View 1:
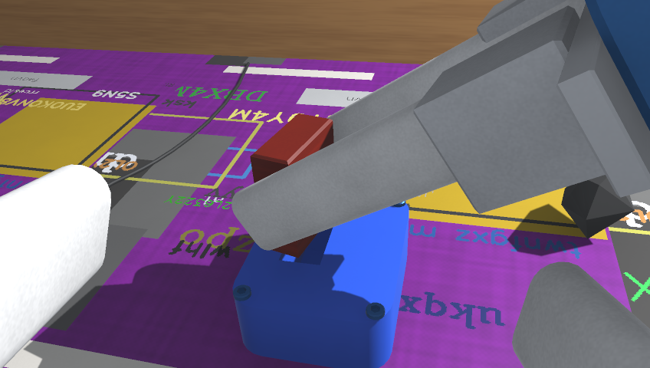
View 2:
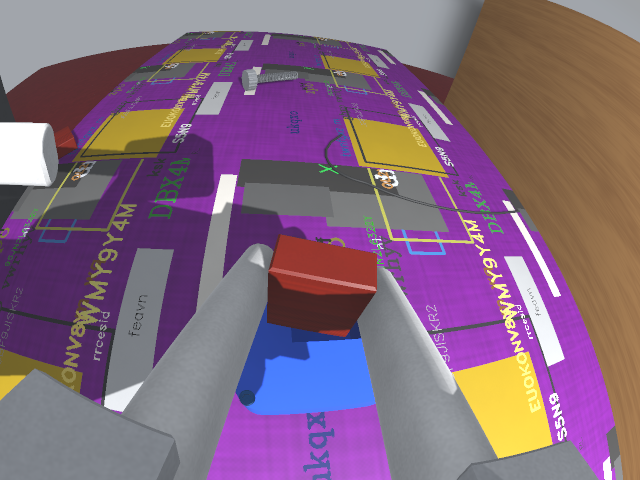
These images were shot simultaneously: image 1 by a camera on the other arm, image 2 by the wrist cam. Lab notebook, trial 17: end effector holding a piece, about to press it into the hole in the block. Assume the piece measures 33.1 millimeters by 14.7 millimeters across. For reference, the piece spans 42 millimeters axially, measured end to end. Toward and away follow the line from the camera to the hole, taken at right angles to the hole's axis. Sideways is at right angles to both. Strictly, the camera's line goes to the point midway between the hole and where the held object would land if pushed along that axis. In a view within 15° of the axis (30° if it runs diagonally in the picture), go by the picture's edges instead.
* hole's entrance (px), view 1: x=310, y=234
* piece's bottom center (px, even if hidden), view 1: x=302, y=228
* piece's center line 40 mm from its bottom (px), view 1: x=293, y=139
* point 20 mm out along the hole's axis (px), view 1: x=306, y=195
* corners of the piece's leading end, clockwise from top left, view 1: x=306, y=203, x=334, y=210, x=297, y=257, x=267, y=248
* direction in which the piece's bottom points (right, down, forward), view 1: [0.06, 0.83, 0.56]
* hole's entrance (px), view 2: x=328, y=323
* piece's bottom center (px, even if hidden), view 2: x=308, y=315
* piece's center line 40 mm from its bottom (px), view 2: x=325, y=263
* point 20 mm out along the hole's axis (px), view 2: x=337, y=305
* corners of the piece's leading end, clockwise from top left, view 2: x=275, y=295, x=345, y=308, x=343, y=335, x=269, y=322
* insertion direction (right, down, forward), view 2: [-0.17, 0.62, 0.76]
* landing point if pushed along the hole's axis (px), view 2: x=305, y=326
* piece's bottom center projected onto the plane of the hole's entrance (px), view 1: x=304, y=251
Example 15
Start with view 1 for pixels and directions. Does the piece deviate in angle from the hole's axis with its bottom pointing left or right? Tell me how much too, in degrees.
0°
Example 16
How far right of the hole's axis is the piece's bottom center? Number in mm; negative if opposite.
-3
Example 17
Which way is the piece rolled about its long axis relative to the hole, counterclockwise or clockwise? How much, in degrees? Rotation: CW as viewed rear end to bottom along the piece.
clockwise, 13°
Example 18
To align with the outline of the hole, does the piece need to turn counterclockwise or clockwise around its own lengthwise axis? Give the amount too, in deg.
counterclockwise, 13°
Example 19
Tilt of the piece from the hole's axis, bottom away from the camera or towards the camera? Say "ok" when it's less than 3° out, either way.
ok
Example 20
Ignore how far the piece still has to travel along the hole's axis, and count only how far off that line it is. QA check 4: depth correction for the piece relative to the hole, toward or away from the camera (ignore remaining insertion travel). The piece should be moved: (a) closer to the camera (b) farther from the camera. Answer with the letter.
b
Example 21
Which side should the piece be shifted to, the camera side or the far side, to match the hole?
The far side, 11 mm.
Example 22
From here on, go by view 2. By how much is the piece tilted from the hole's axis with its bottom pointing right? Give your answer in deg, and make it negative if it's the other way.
0
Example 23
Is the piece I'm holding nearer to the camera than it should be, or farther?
It's nearer than it should be.
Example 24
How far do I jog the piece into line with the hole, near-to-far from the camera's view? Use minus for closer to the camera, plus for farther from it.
+6 mm
